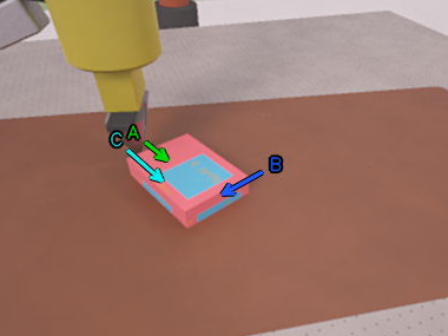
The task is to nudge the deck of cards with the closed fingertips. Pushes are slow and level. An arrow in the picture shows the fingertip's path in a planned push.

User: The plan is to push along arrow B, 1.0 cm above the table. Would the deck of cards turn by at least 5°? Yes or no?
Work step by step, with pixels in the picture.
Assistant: The push goes from (261, 172) to (223, 193).
In the picture, it goes mostly left.
The center of mass is at (187, 175).
The push's line passes below the center of mass.
Pushing left, below the center of mass, turns it clockwise.
Answer: Yes
